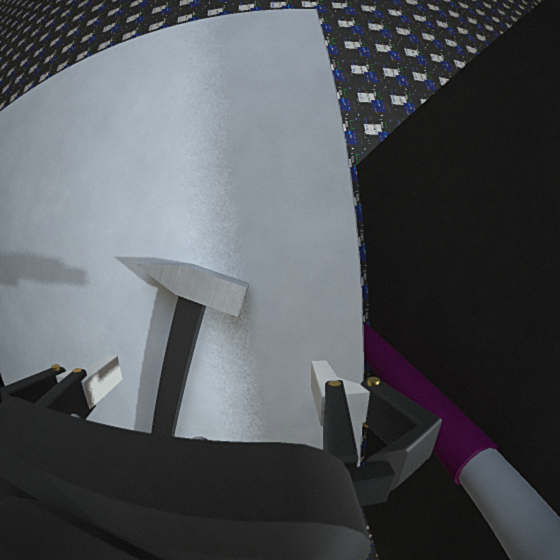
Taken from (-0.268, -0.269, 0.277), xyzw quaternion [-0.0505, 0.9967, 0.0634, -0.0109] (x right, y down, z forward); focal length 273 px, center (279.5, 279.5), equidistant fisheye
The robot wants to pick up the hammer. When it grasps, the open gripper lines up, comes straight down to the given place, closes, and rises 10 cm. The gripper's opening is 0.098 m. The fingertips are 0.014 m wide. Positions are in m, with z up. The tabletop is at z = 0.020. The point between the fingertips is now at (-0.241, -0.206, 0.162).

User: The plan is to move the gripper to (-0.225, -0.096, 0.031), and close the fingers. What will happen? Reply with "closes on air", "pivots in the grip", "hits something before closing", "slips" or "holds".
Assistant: hits something before closing

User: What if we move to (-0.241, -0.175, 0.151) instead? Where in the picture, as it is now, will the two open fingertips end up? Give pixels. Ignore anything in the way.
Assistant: (134, 405) and (300, 414)

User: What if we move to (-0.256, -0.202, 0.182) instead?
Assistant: (127, 397) and (349, 403)
